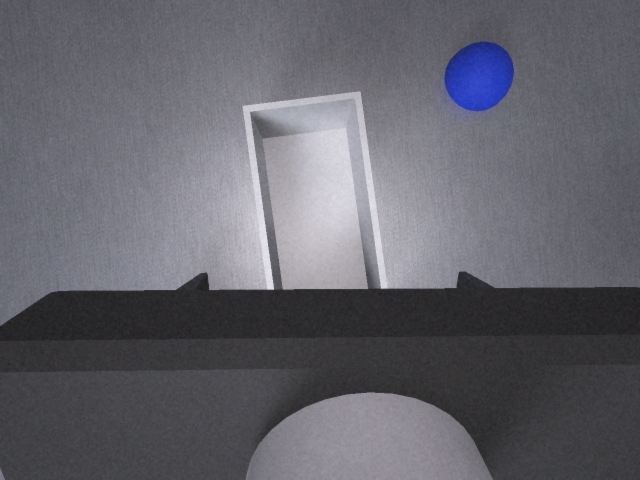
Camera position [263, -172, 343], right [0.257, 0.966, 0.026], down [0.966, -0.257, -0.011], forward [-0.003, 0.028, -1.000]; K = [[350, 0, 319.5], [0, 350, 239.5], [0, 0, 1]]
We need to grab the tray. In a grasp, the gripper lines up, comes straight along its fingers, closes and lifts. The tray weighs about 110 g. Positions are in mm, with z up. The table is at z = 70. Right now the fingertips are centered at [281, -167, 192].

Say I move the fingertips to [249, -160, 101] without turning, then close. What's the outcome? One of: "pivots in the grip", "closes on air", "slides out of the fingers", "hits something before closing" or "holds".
holds
